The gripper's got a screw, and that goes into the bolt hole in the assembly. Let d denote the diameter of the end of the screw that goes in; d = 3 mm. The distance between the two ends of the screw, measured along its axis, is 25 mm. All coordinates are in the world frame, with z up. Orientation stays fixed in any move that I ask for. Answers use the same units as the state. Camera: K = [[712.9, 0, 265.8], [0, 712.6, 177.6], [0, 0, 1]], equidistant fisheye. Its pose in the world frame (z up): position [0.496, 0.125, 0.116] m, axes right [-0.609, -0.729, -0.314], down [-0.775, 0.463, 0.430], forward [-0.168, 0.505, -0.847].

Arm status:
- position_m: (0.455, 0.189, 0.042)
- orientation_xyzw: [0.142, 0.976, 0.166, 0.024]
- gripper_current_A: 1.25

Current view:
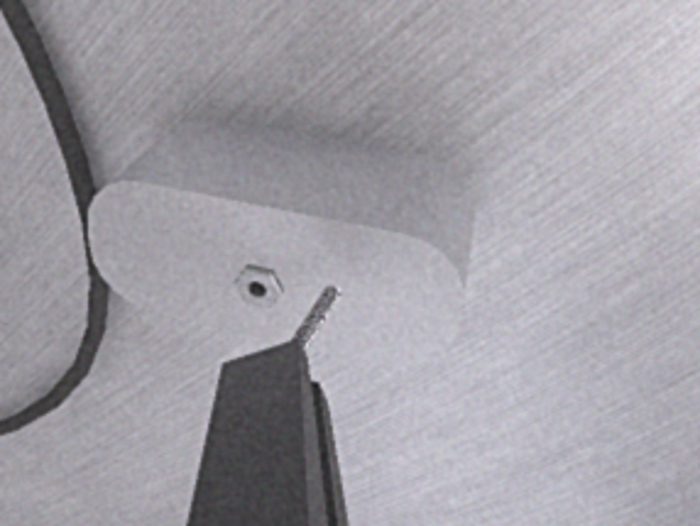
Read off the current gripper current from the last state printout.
1.25 A
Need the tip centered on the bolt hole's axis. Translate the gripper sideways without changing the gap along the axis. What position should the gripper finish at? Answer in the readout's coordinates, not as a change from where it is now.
(0.460, 0.203, 0.042)
